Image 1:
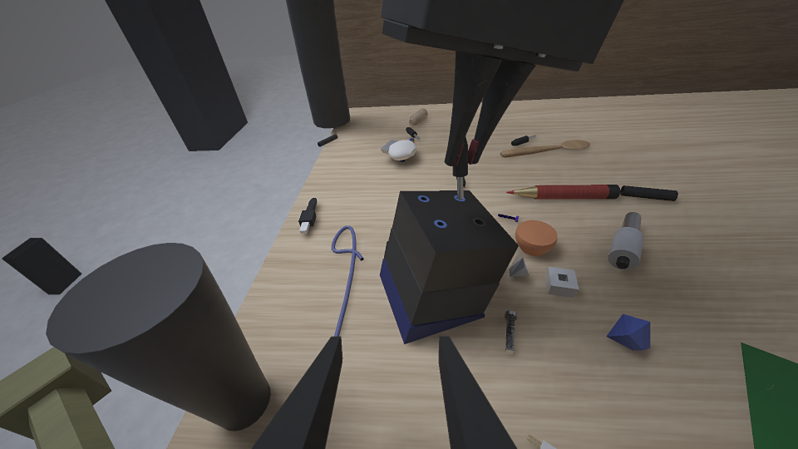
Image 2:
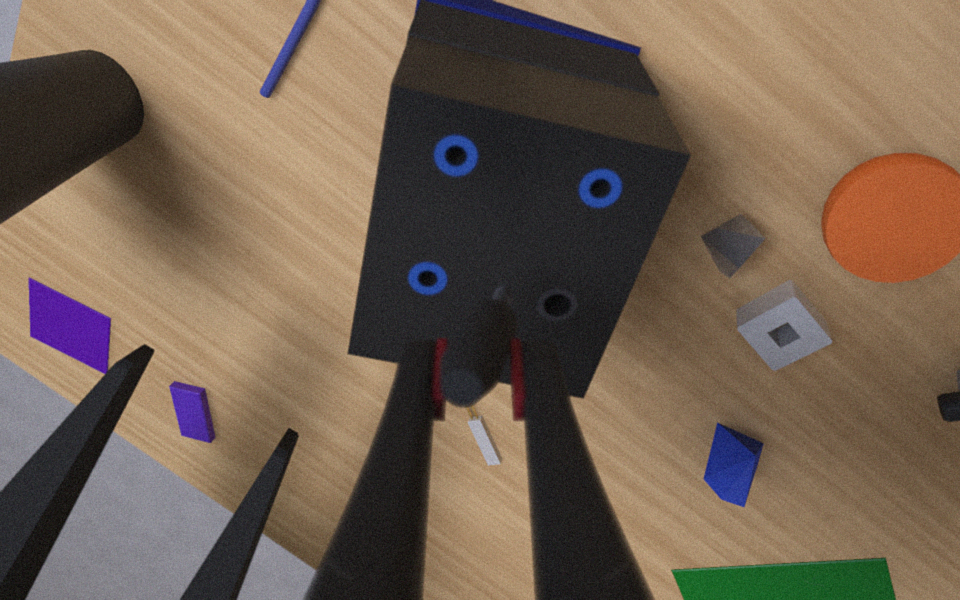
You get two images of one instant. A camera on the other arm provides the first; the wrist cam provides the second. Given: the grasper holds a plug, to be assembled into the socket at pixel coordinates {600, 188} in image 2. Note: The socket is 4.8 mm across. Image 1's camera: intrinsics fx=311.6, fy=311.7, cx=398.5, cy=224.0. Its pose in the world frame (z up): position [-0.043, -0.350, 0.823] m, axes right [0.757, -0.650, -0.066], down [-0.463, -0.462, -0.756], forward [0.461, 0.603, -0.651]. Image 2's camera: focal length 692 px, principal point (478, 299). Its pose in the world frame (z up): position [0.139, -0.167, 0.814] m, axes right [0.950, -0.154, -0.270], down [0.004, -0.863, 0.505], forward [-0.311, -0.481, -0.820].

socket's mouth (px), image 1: (459, 198)
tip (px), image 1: (460, 198)
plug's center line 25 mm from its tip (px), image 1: (460, 164)
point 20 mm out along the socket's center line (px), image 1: (467, 176)
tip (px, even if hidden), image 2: (505, 293)
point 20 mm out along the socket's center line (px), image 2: (613, 235)
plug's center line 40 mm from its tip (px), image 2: (467, 374)
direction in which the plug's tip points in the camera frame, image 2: [0.18, -0.33, 0.93]
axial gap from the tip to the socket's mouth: 13.9 mm
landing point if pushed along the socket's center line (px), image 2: (504, 258)
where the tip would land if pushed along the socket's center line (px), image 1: (454, 214)
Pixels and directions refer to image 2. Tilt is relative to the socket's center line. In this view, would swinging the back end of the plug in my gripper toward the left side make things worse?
Yes
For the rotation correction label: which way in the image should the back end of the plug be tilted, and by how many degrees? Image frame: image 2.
Right, 7°
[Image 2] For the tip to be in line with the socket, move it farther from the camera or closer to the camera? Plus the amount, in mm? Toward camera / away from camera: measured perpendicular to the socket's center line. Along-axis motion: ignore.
closer, 14.0 mm
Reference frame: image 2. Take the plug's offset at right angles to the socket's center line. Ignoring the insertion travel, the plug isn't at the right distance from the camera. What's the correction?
Bring it closer to the camera.
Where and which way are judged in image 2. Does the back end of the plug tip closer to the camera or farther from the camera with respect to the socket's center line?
closer
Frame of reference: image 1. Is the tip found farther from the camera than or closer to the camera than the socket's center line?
closer
